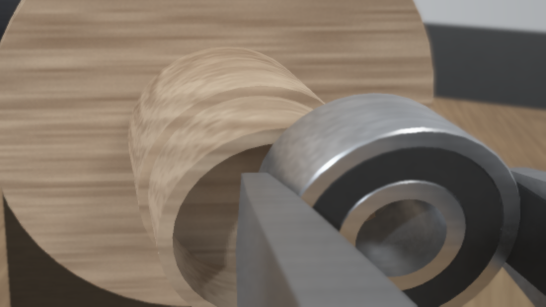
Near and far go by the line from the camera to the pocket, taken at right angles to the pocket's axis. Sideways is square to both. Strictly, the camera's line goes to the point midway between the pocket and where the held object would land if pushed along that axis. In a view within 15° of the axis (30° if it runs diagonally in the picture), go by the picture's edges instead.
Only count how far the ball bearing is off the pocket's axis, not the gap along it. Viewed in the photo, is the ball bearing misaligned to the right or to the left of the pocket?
Right
